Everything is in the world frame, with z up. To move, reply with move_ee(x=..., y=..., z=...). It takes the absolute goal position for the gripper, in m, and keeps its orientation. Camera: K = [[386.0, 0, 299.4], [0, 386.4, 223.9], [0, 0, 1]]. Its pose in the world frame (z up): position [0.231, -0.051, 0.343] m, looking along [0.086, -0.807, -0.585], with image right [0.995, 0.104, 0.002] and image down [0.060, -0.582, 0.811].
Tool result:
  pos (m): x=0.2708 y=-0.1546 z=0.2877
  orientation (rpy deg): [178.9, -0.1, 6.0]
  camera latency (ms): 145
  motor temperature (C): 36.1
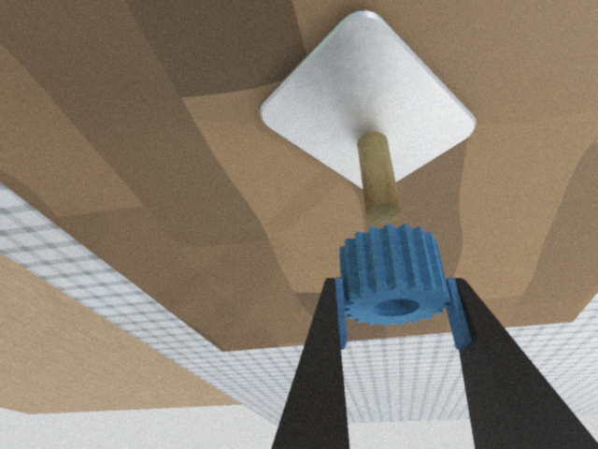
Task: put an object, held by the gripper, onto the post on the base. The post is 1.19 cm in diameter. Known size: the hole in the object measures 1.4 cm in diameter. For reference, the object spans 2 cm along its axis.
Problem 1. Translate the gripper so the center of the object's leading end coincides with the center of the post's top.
move_ee(x=0.2701, y=-0.1504, z=0.2761)
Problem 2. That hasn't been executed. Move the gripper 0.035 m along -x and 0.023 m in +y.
move_ee(x=0.2358, y=-0.1316, z=0.2877)
